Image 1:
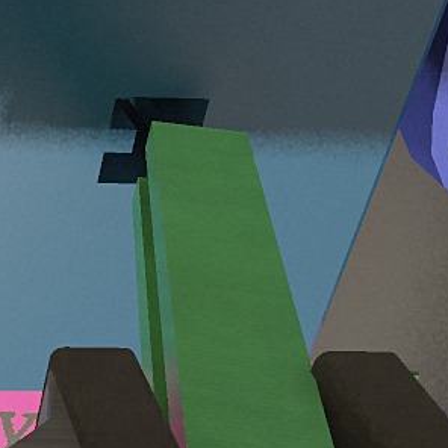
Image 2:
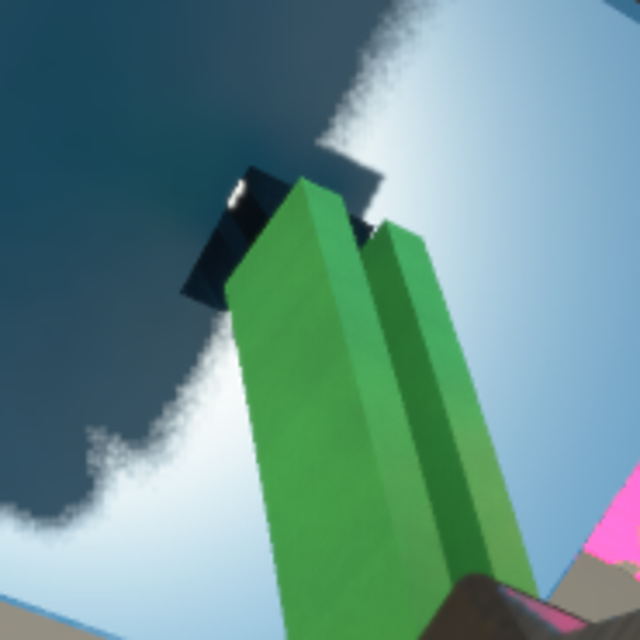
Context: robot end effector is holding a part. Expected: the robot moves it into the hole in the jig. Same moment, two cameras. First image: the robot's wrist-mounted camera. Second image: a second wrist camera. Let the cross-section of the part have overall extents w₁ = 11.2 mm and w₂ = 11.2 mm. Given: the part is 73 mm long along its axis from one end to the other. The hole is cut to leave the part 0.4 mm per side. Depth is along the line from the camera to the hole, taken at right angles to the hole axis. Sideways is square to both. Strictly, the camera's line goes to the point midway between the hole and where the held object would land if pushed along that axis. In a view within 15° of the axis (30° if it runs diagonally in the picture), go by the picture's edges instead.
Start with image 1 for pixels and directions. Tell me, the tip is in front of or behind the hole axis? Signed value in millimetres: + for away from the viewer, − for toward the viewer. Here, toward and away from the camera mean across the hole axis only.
+2.5
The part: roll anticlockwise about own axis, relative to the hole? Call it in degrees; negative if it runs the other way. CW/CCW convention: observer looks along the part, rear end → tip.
0
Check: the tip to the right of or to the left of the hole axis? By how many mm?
1.6 mm right
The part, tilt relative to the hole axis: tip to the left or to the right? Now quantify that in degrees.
11° right
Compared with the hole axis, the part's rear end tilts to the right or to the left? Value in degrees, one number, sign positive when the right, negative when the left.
-11
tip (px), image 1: [187, 168]
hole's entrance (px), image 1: [152, 141]
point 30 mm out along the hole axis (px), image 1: [235, 260]
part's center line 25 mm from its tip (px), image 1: [203, 270]
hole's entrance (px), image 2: [278, 259]
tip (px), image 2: [323, 261]
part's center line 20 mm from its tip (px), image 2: [367, 429]
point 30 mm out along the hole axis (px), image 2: [390, 430]
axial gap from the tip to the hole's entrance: 6.1 mm
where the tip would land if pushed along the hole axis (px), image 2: [302, 233]
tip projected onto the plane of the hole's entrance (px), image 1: [172, 147]
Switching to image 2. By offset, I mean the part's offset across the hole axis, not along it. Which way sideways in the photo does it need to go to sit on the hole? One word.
left
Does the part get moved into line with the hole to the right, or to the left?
left
